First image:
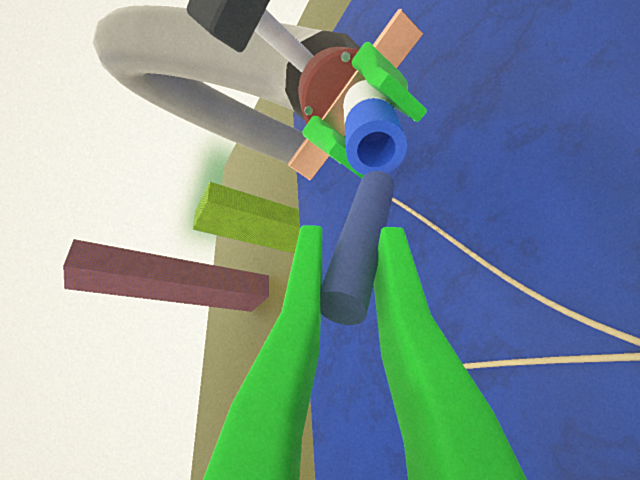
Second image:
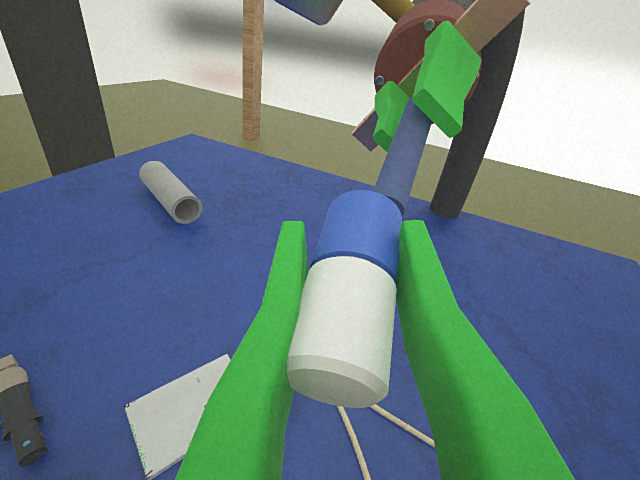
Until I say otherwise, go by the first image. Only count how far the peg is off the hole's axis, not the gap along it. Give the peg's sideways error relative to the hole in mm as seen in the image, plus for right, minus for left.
-2 mm
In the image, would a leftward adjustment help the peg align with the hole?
No
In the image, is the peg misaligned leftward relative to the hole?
Yes
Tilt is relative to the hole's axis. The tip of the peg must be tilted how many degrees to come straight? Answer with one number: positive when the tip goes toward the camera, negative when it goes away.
+4°
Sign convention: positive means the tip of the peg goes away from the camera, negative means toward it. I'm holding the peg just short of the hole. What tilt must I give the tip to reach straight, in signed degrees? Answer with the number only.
-4
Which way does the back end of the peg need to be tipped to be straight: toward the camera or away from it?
The back end needs to be tipped away from the camera.
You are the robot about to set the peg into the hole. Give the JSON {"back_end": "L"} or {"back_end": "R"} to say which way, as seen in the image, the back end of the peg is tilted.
{"back_end": "L"}
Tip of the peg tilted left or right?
Right
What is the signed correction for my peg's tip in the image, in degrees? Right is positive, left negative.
-14°
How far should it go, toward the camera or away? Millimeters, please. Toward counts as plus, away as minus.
+8 mm
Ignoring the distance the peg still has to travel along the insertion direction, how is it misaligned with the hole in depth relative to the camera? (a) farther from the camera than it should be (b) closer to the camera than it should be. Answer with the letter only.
a
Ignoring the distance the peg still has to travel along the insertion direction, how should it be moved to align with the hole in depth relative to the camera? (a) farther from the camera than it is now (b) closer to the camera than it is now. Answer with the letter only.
b
